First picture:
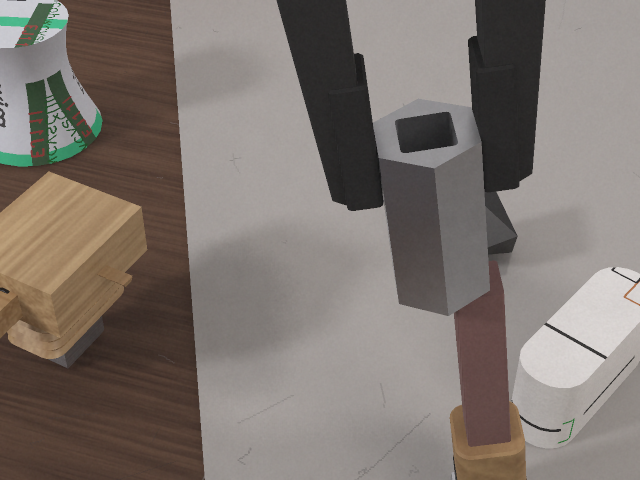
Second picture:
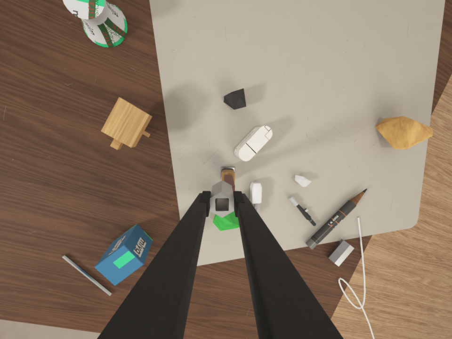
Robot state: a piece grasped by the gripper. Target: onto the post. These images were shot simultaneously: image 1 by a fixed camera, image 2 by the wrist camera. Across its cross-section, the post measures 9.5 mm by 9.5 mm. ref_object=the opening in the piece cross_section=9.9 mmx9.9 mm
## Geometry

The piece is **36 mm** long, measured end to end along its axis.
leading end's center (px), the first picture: (440, 279)
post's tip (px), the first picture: (476, 279)
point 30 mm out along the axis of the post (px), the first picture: (468, 160)
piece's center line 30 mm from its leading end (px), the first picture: (428, 159)
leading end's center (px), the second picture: (222, 190)
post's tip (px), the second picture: (229, 189)
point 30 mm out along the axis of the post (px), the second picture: (231, 200)
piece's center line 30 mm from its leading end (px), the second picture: (222, 201)
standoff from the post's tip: 1.7 mm
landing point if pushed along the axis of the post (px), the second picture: (222, 190)
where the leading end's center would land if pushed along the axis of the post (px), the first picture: (441, 286)

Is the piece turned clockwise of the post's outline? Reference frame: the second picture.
No.

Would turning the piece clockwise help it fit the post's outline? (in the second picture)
Yes.

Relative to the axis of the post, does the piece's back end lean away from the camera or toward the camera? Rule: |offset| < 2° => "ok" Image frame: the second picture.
ok
